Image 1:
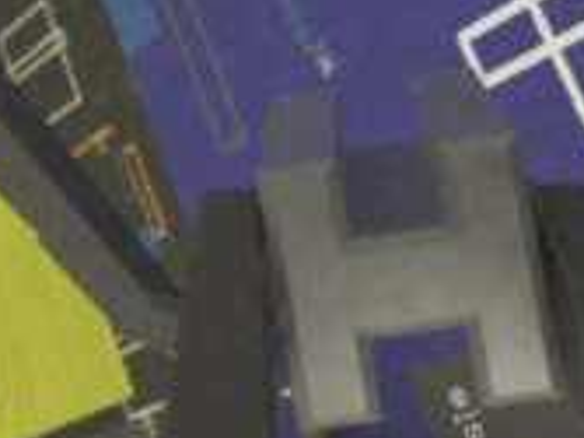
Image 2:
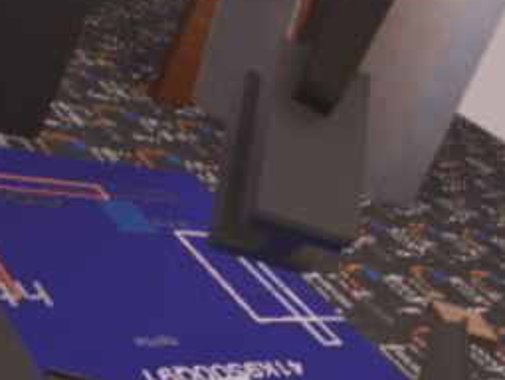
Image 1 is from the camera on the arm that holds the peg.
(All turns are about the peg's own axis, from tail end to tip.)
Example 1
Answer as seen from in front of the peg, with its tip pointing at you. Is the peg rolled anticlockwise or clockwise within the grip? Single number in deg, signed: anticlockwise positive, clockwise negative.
-8

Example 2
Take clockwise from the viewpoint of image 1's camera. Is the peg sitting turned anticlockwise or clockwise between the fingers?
Anticlockwise

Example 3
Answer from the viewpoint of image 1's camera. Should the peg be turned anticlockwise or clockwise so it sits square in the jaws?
Clockwise
